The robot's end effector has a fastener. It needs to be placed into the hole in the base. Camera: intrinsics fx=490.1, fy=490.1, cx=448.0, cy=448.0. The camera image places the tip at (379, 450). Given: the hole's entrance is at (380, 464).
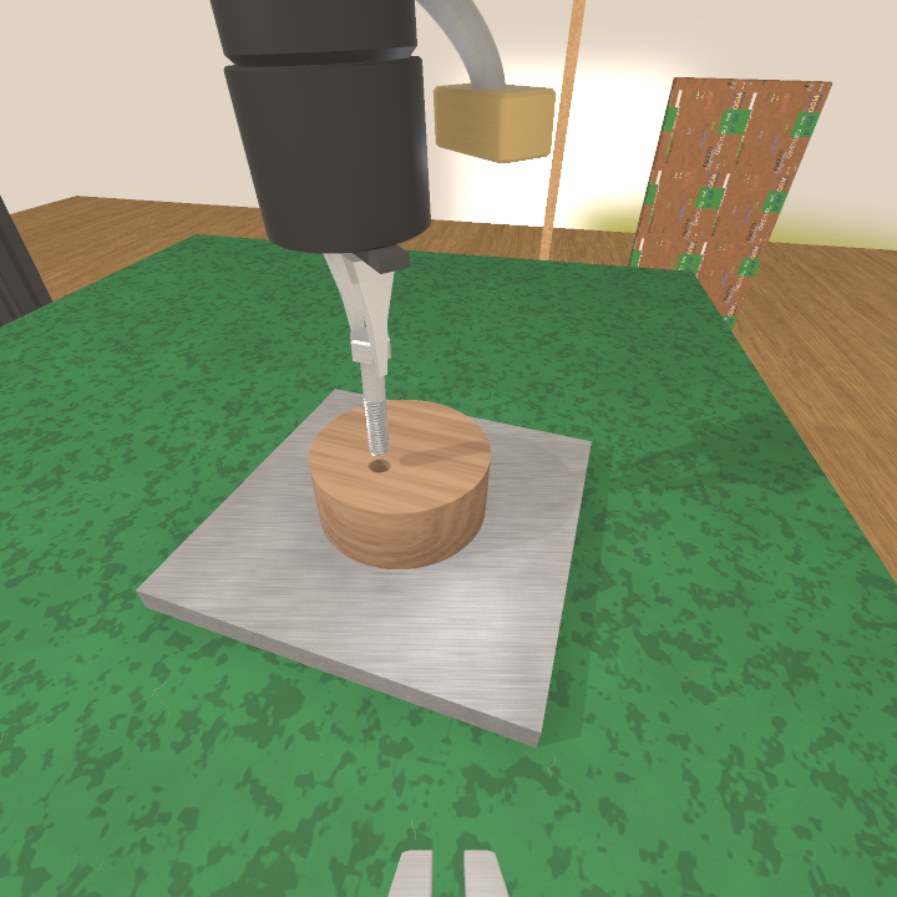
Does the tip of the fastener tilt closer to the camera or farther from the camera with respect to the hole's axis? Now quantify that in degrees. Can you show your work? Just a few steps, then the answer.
Tip at (379, 450)
50 mm back along its center line: (372, 374)
If it were straight, that would be at (372, 374)
The difference has a component of 0.0 px farther from the camera
At about 0.97 px/mm, that's 0.0 / 0.97 = 0.0 mm
Its tail end leans asin(0.0 / 50) = 0° that way
=> 0°

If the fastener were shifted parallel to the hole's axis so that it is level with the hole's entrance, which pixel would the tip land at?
(380, 466)

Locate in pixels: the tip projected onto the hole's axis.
(378, 449)
